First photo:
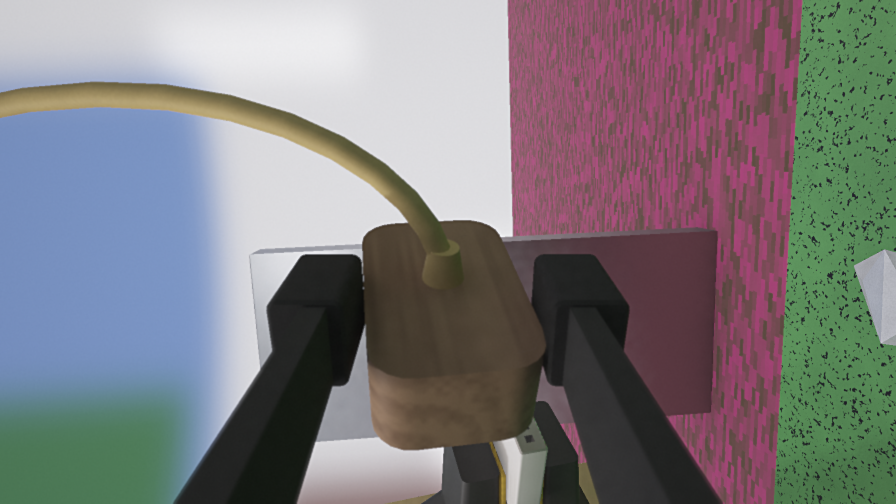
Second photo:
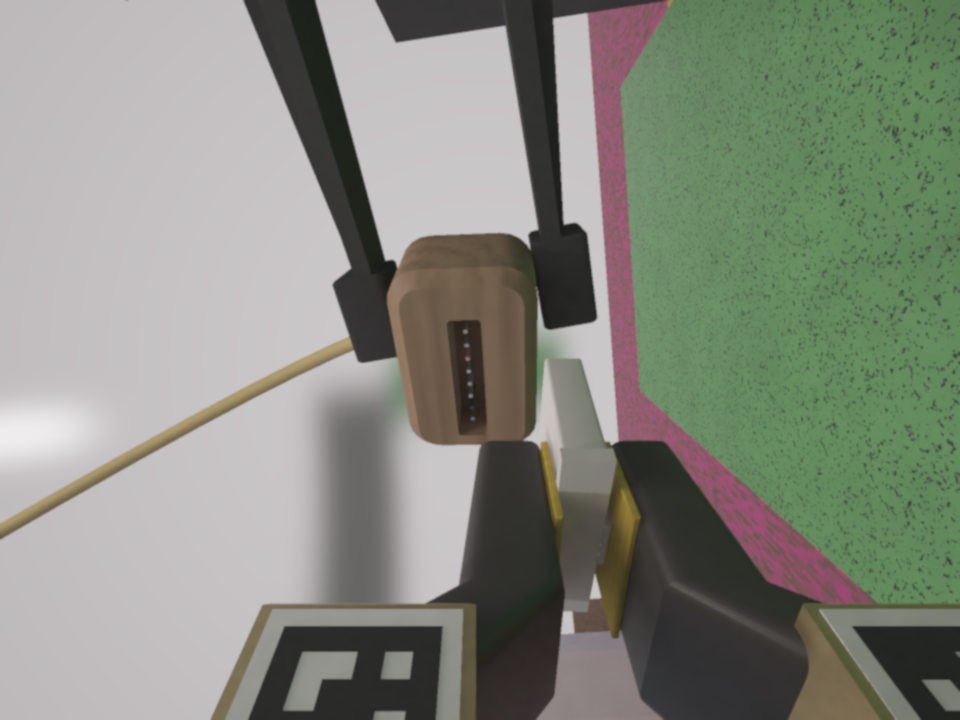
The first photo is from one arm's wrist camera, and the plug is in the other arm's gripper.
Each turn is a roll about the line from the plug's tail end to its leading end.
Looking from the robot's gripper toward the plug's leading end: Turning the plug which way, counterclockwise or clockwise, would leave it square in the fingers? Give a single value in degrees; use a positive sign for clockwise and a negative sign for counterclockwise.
0.1
